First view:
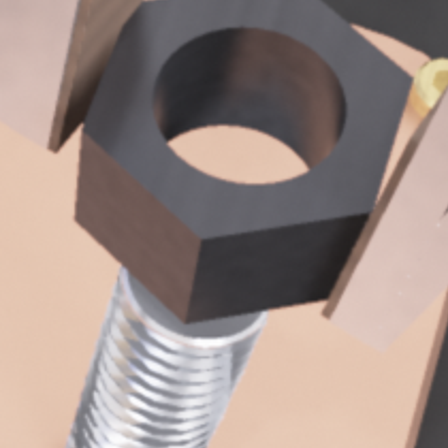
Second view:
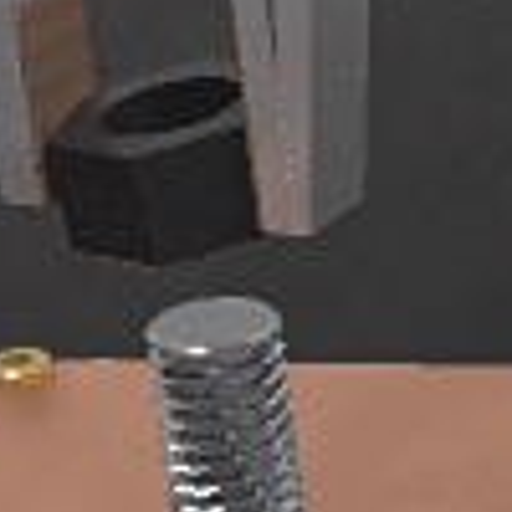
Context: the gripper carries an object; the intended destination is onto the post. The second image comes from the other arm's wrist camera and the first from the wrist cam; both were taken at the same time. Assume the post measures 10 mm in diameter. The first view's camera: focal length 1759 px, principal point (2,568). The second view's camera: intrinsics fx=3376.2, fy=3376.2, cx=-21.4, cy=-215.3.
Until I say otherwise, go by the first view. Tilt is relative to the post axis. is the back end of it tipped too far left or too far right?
left
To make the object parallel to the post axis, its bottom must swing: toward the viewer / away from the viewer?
toward
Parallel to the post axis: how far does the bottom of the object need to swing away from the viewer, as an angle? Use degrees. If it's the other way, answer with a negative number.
-3.3
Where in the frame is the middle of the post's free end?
(198,278)
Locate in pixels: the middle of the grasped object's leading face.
(229,198)
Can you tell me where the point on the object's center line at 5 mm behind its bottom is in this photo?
(240,144)
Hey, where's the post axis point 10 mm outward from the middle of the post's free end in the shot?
(237,177)
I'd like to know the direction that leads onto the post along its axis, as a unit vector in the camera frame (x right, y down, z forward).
[-0.12, 0.43, 0.90]
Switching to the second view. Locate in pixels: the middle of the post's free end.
(212,322)
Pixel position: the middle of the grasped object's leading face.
(198,216)
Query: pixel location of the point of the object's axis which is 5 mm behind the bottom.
(181,151)
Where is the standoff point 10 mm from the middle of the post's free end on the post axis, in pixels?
(194,190)
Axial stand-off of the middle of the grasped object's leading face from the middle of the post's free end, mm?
8.0 mm
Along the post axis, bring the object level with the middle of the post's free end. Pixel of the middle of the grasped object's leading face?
(212,321)
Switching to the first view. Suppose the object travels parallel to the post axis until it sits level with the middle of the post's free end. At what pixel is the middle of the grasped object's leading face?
(198,278)
